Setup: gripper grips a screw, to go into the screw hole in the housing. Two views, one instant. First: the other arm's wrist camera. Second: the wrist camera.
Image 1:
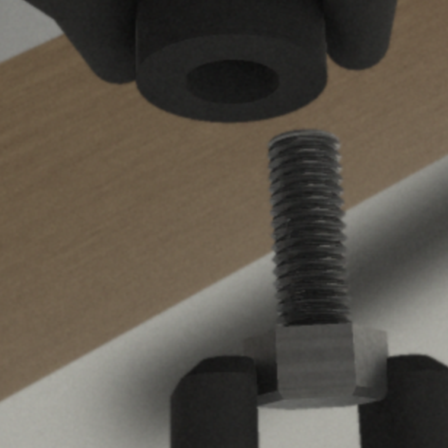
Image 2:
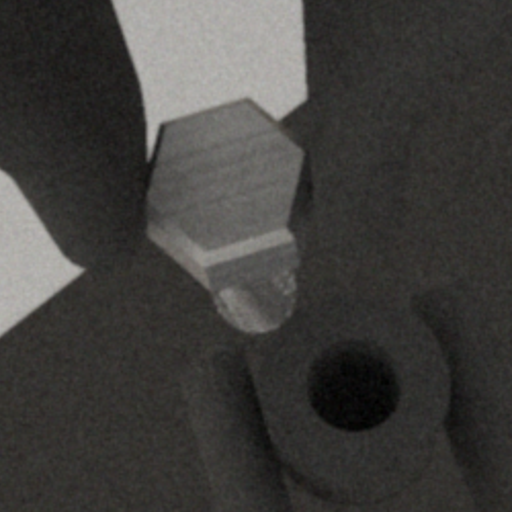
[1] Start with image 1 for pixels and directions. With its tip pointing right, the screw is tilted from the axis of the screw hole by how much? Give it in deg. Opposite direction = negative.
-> 0
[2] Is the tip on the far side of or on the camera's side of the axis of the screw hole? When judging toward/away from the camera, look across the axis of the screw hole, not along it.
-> far side
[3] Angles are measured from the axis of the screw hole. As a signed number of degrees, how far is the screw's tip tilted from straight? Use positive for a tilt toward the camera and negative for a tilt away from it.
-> +2°
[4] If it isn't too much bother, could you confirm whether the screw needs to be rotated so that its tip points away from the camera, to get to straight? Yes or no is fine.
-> Yes
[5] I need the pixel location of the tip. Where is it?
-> (303, 141)
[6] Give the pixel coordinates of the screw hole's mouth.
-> (232, 82)
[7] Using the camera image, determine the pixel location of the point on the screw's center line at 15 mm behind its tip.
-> (311, 279)
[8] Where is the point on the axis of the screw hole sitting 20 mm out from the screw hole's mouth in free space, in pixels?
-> (237, 283)
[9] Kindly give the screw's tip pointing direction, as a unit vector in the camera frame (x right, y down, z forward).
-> [-0.05, -0.95, 0.31]
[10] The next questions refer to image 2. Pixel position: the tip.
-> (256, 295)
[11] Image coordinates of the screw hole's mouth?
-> (354, 385)
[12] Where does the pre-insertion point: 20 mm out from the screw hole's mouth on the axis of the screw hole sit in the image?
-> (355, 329)
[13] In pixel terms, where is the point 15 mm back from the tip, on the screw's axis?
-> (241, 237)
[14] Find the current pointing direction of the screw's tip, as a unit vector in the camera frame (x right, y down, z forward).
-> [0.03, 0.23, 0.97]
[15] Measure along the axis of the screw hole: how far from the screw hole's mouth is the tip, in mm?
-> 1.9 mm
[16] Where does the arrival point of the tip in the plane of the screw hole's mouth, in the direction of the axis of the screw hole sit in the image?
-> (258, 301)
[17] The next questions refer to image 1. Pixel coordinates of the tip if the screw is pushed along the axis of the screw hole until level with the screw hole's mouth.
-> (302, 125)
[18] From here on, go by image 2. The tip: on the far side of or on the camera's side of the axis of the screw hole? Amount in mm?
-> 9.6 mm to the far side
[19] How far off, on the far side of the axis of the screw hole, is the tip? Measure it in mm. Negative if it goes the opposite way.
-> 9.6
